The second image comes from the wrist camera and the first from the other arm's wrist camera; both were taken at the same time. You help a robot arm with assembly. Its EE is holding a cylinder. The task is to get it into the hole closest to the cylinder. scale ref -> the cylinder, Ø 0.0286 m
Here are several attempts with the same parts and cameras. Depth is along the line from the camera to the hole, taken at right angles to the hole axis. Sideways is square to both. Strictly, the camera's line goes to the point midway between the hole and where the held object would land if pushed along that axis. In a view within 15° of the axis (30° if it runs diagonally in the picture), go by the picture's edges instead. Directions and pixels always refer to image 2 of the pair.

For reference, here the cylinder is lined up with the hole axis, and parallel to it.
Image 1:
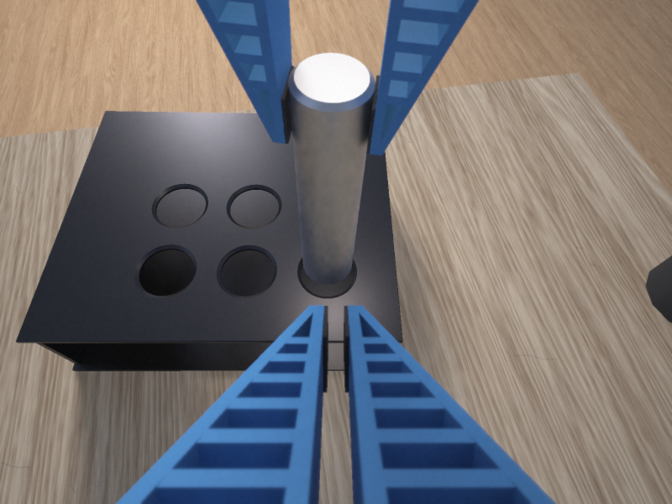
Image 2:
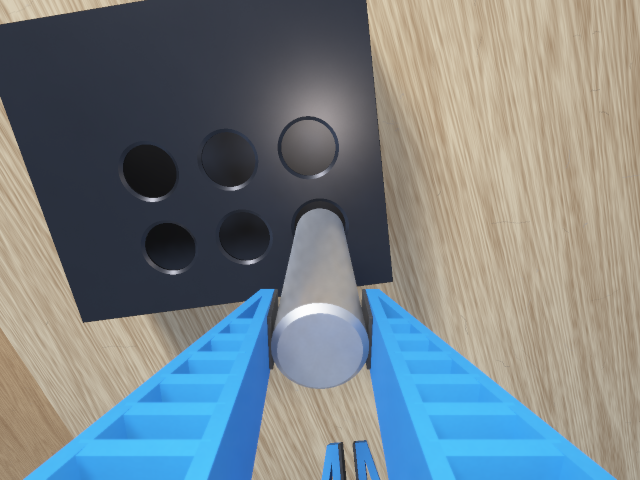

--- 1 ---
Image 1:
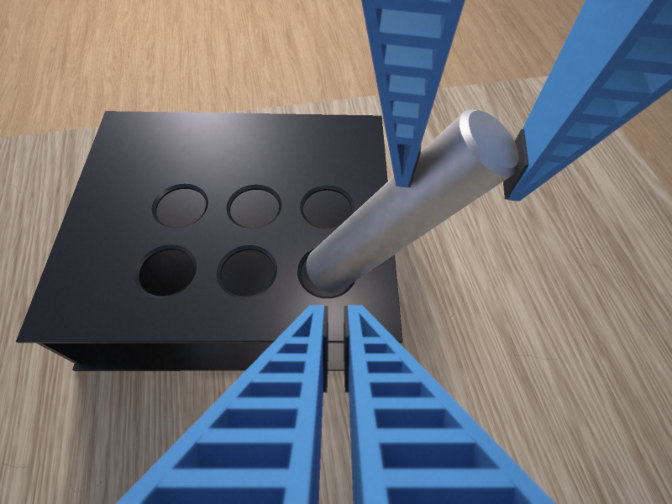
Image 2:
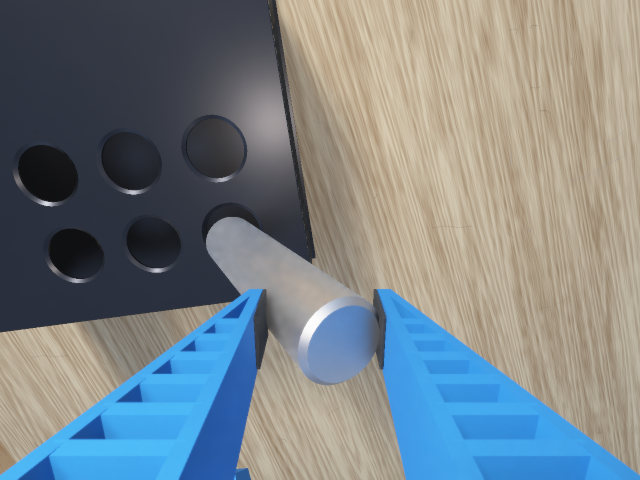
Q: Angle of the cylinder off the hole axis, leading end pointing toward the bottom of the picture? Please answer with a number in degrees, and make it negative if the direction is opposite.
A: 1

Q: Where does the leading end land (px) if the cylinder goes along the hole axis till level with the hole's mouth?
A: [232, 237]

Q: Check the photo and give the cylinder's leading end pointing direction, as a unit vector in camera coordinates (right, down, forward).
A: [-0.46, -0.24, 0.85]

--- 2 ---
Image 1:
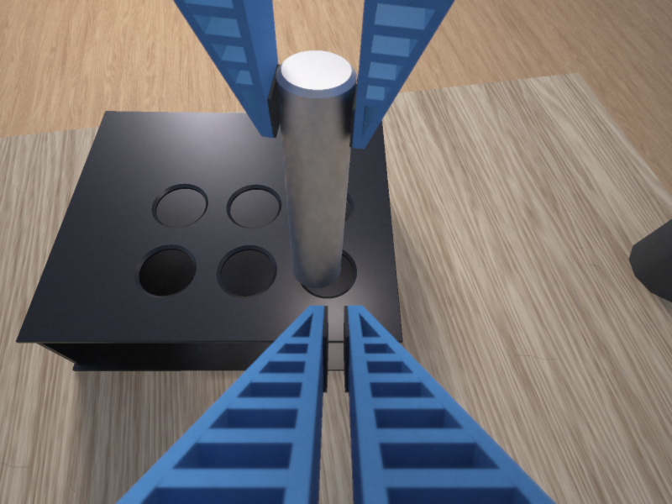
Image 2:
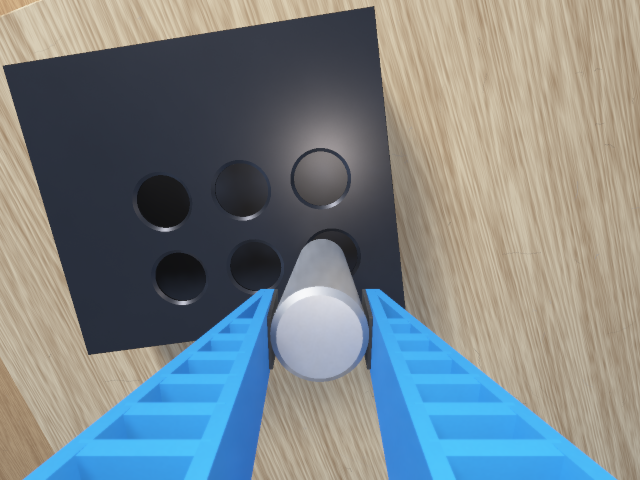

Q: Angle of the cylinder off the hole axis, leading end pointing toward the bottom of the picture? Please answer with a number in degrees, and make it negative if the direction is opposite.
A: 6

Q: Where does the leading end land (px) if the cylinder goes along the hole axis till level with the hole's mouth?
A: [321, 259]

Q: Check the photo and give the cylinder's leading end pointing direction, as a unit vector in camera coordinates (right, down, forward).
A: [0.01, -0.11, 0.99]

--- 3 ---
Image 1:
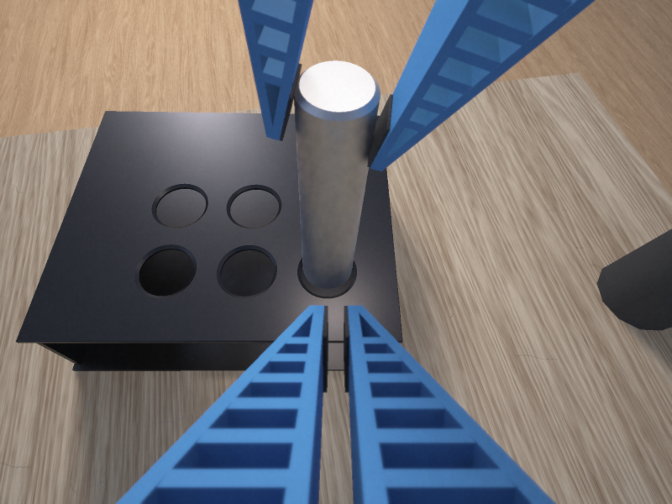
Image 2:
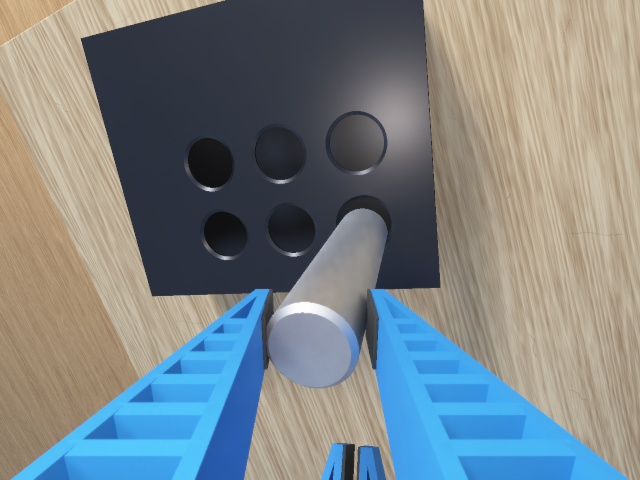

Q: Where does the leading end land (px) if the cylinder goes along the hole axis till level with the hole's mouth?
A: [365, 227]

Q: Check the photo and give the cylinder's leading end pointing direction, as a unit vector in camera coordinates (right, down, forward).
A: [0.23, -0.29, 0.93]

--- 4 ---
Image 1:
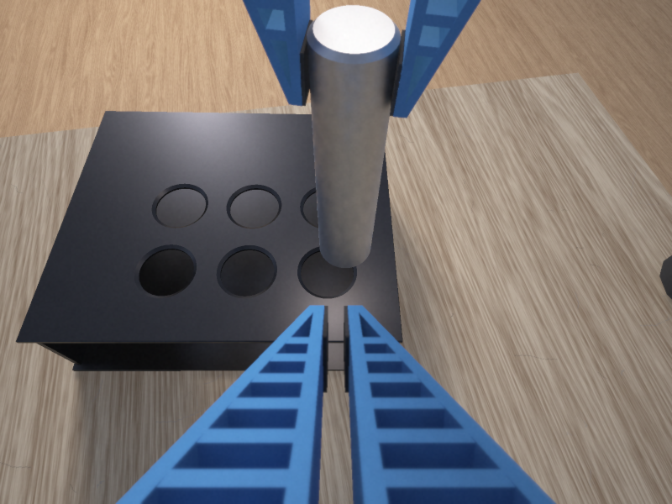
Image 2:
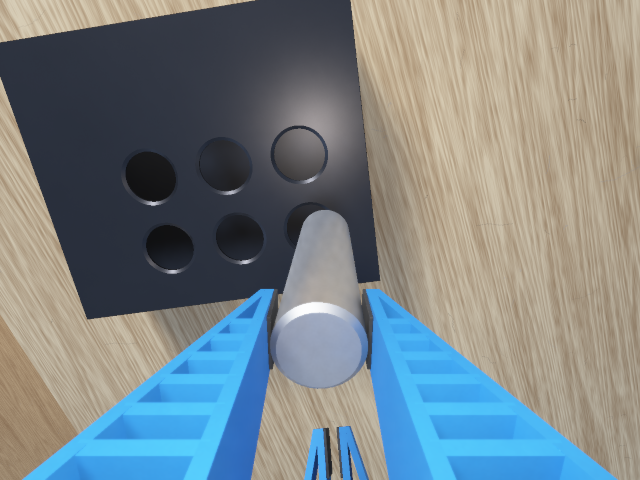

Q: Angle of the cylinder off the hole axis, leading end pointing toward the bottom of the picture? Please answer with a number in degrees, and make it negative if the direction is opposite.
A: 0

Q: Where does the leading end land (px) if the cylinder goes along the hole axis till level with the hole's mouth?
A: [324, 222]

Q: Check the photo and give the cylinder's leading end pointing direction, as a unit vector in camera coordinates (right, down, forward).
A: [0.03, -0.29, 0.96]

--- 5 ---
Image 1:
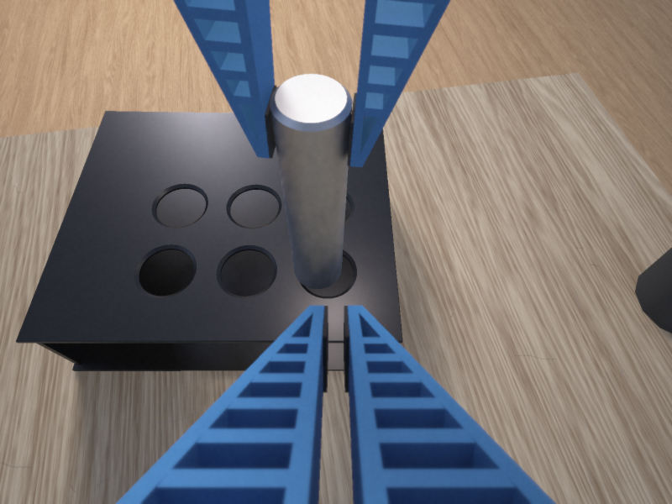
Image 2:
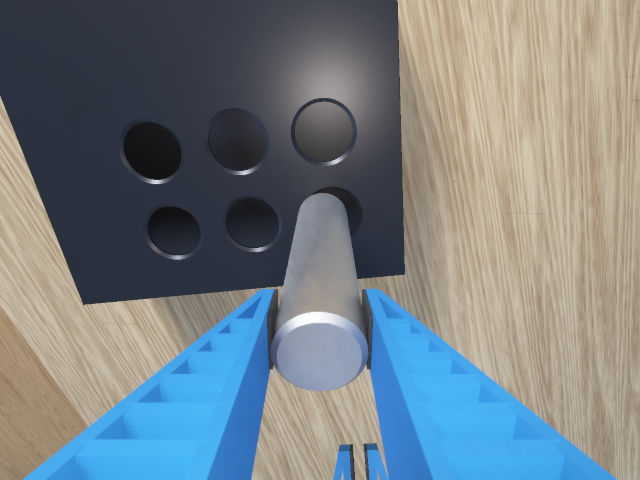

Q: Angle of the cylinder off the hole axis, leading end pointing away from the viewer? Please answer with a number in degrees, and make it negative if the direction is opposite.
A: 0

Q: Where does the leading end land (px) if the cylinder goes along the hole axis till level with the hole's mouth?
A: [322, 215]

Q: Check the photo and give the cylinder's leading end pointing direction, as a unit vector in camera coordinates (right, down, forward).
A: [0.01, -0.38, 0.92]
